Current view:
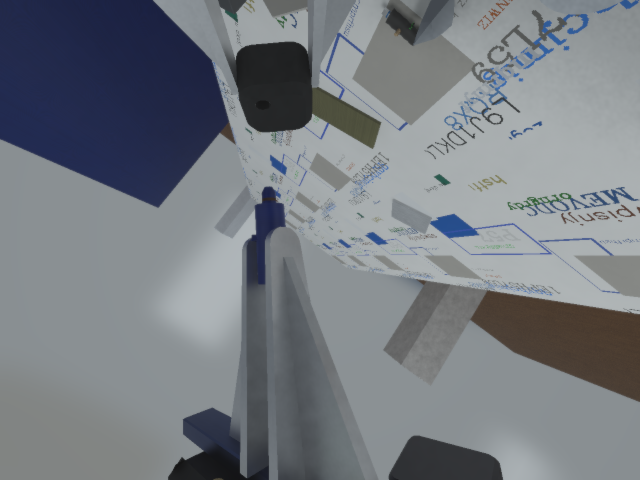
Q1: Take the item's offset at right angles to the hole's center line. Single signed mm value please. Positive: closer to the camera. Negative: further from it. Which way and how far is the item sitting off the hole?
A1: 3.5
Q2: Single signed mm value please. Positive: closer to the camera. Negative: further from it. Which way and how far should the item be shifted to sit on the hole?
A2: -3.5
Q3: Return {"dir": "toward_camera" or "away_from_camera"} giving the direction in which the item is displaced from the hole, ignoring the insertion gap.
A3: {"dir": "toward_camera"}
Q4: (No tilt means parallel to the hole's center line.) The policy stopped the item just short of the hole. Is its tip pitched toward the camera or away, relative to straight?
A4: Its tip is pitched toward the camera.
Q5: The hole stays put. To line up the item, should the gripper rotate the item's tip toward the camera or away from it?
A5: Rotate the tip 6° away from the camera.
